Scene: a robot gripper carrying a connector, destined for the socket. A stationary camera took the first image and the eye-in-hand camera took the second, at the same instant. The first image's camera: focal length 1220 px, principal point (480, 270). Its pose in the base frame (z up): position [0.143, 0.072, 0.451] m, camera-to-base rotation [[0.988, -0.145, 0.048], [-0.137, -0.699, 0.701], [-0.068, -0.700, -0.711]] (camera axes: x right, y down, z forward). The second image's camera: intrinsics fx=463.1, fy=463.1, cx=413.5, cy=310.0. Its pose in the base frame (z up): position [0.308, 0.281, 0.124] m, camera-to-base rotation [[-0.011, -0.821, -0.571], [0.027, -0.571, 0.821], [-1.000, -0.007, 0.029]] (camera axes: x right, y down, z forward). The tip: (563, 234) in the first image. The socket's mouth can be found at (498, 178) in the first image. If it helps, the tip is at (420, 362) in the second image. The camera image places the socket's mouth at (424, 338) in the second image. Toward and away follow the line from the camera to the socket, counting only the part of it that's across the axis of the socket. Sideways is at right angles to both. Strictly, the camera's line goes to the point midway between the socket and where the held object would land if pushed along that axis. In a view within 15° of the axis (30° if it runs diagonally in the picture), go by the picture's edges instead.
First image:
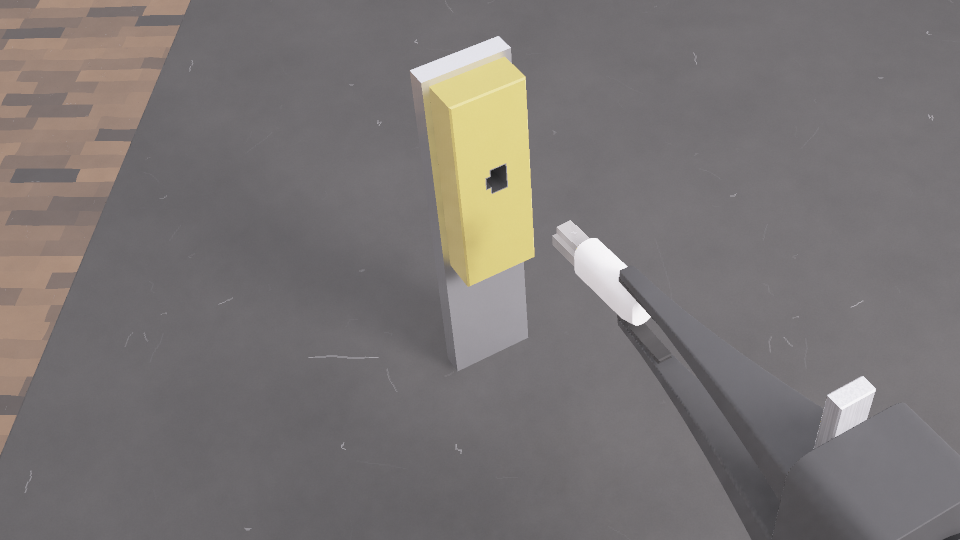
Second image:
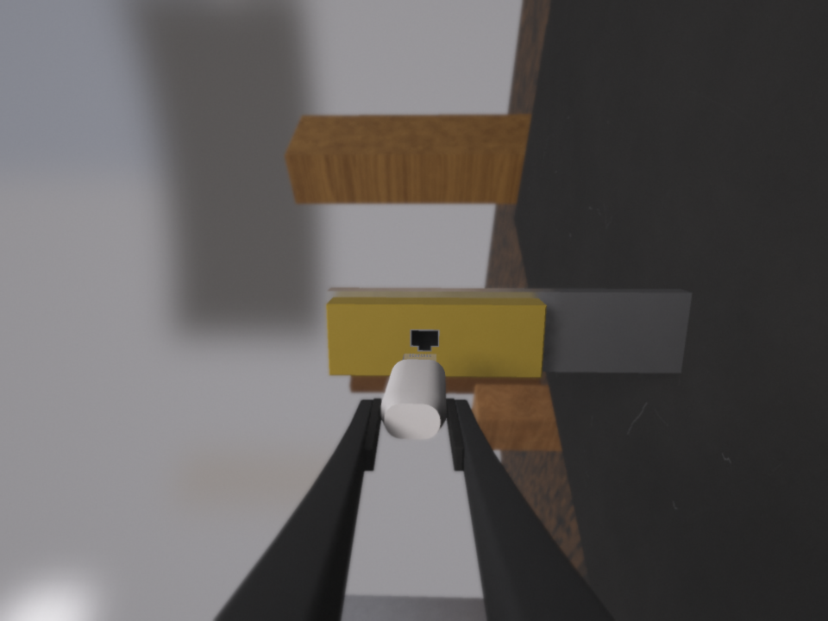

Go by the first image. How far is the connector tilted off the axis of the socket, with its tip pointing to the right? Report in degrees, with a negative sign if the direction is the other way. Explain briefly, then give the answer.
Tip at (563, 234)
30 mm back along its center line: (610, 278)
If it were straight, that would be at (607, 281)
The difference has a component of 3.9 px to the right
At about 2.73 px/mm, that's 3.9 / 2.73 = 1.4 mm
Its back end leans asin(1.4 / 30) = 3° that way, so its tip points to the left
=> -3
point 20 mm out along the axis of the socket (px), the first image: (524, 206)
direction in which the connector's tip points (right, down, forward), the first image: [-0.53, -0.56, 0.64]
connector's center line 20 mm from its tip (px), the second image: (417, 381)
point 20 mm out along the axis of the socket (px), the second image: (424, 352)
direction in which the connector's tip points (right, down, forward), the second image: [0.05, -0.19, 0.98]
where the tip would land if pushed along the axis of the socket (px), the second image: (421, 330)
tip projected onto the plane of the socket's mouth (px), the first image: (506, 172)
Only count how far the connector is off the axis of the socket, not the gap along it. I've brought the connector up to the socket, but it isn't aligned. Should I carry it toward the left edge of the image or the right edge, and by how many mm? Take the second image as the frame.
The right edge, 1.4 mm
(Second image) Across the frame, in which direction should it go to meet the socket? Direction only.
right
